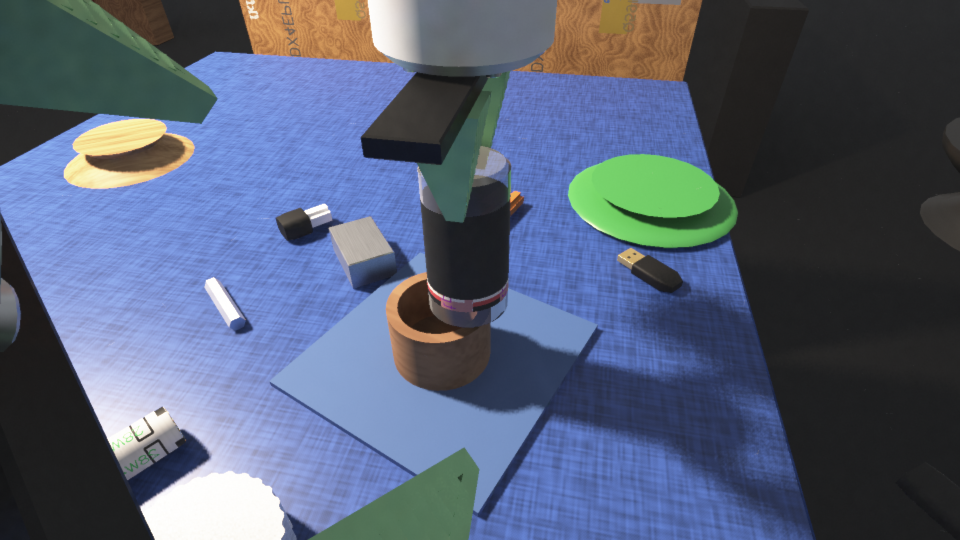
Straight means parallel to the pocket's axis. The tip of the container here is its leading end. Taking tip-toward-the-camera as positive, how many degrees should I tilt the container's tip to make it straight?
-4 degrees
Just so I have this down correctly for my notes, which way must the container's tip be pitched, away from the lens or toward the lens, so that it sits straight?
Away
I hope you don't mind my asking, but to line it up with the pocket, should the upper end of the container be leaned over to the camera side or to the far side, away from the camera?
Camera side
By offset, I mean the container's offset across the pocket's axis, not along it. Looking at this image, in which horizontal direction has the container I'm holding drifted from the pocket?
To the right.
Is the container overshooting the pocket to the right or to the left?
right
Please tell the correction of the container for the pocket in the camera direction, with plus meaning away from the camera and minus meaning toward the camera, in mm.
+3.8 mm
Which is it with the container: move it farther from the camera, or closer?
Move it farther from the camera, 3.8 mm.
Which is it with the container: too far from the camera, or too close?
Too close to the camera, 3.8 mm.
